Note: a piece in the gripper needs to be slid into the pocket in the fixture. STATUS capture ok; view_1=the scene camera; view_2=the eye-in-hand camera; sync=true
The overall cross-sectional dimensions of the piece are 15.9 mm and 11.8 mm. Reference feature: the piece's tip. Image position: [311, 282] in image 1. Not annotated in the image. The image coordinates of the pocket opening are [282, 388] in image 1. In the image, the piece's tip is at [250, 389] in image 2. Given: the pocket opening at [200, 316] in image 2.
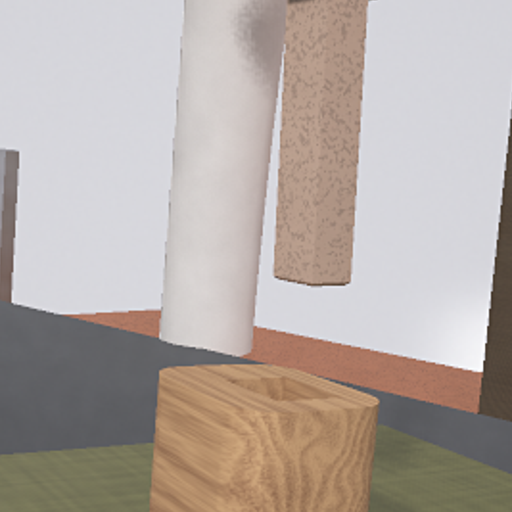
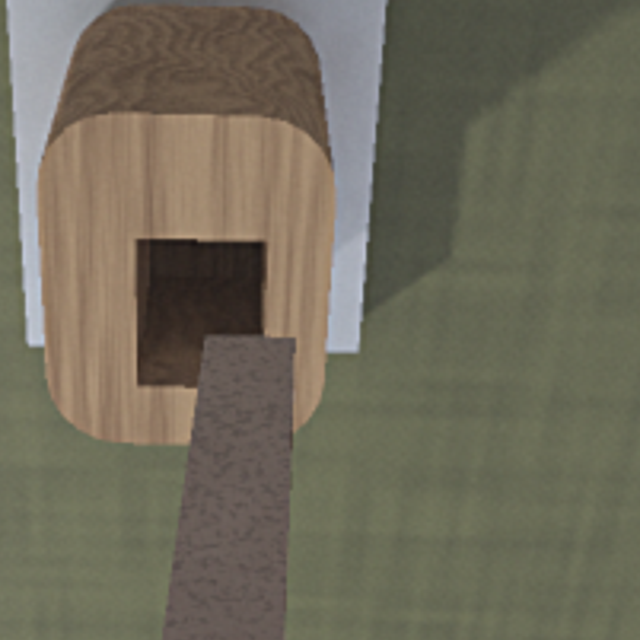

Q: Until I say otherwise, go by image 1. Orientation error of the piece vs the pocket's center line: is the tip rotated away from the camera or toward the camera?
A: Away
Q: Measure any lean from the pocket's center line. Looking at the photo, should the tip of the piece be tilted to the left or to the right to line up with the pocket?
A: To the left.
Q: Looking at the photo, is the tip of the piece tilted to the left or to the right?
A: To the right.
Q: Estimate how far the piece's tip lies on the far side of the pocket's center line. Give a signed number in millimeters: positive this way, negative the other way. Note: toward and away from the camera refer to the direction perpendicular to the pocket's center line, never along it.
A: +6
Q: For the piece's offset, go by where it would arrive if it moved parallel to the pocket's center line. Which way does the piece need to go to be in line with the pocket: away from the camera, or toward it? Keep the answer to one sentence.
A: It needs to go toward the camera.
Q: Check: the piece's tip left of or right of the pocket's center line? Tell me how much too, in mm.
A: Right, 5 mm
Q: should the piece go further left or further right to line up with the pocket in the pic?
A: further left
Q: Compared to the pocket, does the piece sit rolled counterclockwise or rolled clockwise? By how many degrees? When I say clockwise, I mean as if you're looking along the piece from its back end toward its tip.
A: Counterclockwise, 1°
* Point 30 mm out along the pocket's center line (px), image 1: [292, 266]
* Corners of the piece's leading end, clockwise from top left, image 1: [277, 279], [309, 278], [345, 285], [312, 286]
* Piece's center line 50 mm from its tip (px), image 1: [322, 76]
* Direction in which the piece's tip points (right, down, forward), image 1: [-0.04, 0.99, 0.13]
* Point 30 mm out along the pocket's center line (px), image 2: [196, 411]
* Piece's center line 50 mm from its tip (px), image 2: [231, 597]
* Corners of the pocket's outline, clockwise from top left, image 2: [135, 238], [268, 241], [262, 389], [137, 386]
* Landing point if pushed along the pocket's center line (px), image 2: [249, 307]
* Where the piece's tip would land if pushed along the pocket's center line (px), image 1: [301, 385]
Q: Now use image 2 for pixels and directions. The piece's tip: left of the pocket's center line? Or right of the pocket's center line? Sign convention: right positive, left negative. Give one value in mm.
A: +7
